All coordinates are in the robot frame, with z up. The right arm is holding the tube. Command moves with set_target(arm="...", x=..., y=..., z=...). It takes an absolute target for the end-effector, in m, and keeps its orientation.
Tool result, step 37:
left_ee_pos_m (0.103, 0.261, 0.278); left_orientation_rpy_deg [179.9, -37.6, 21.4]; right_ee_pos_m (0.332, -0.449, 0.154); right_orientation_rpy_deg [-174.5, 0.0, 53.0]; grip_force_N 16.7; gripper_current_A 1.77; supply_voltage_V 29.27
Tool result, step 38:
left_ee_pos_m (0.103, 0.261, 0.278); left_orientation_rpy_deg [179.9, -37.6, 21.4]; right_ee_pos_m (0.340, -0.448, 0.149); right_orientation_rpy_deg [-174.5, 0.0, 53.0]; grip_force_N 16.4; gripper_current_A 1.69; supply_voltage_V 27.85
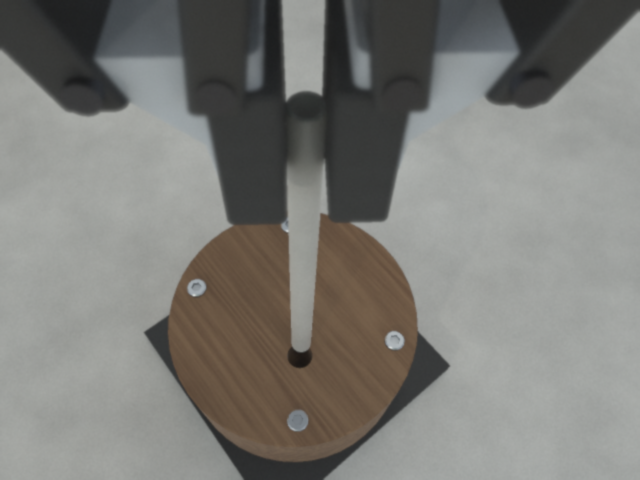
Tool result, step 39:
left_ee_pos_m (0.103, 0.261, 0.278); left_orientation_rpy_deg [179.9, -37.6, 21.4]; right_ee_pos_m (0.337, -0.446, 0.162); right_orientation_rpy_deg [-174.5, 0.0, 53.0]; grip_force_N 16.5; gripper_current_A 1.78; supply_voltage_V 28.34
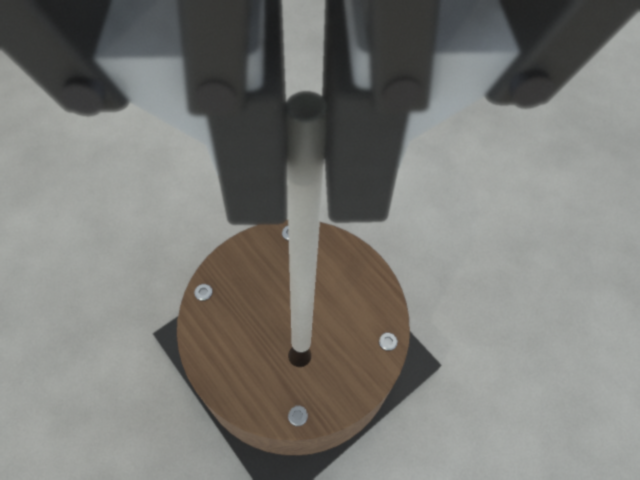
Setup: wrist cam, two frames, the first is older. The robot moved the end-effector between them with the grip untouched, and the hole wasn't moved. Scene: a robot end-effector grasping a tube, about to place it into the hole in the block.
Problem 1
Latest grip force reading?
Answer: 16.5 N

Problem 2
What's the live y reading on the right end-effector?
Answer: -0.446 m

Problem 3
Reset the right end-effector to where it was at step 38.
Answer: set_target(arm="right", x=0.340, y=-0.448, z=0.149)
